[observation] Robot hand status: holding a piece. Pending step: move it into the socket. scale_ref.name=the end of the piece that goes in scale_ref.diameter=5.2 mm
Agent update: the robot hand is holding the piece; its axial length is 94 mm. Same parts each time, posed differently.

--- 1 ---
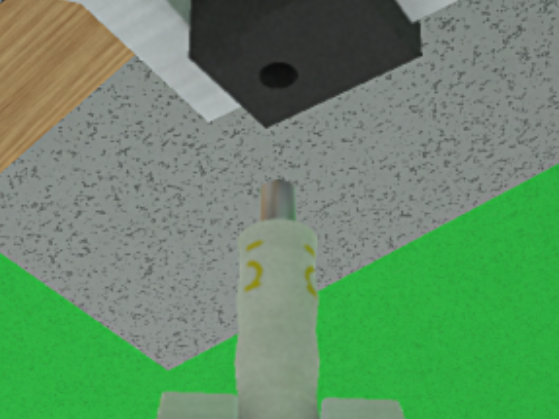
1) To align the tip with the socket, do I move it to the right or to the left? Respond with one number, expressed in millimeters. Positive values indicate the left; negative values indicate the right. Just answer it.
0.0
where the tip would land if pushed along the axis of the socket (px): (278, 75)

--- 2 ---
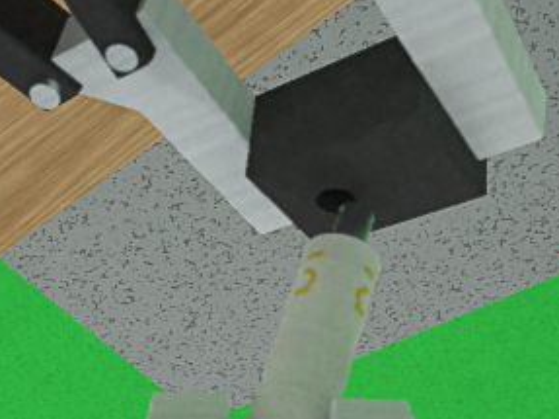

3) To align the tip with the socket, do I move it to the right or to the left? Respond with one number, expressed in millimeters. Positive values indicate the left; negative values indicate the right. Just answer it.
3.2
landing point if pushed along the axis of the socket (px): (358, 196)

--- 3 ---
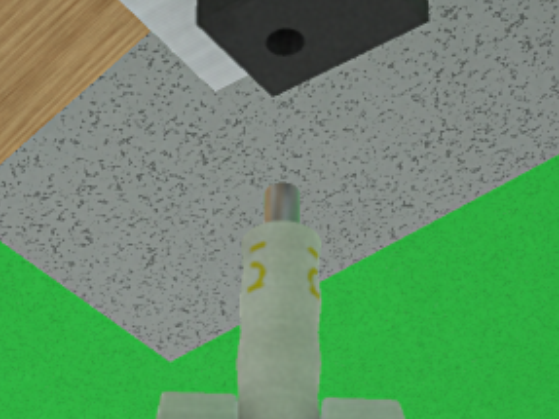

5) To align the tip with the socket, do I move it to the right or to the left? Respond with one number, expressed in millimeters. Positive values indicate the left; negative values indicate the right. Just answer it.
-0.4
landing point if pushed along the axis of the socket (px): (282, 54)

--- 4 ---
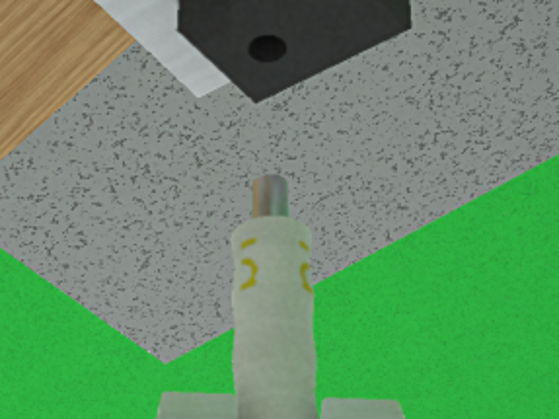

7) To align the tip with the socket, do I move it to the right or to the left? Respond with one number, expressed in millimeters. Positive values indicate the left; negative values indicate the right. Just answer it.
0.6
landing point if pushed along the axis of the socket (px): (270, 54)

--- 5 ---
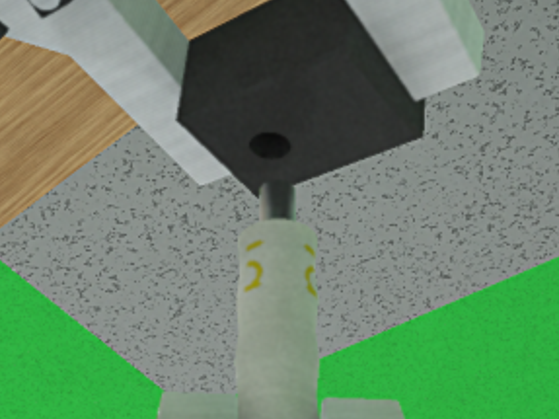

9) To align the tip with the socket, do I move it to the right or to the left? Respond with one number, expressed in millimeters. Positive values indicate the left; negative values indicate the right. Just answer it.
1.8
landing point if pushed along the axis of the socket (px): (280, 164)

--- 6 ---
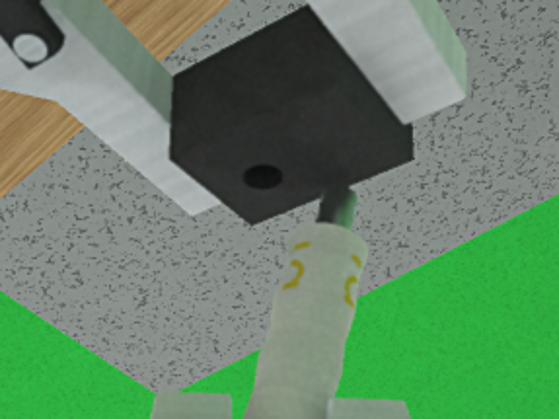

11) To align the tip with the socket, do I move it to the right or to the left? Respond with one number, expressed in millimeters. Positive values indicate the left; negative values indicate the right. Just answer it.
11.0
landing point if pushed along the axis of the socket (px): (339, 180)

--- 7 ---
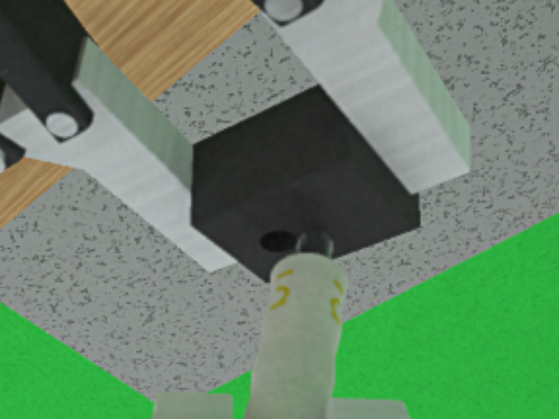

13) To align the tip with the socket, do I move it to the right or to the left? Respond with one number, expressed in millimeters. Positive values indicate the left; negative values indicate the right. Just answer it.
5.5
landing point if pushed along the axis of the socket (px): (315, 233)
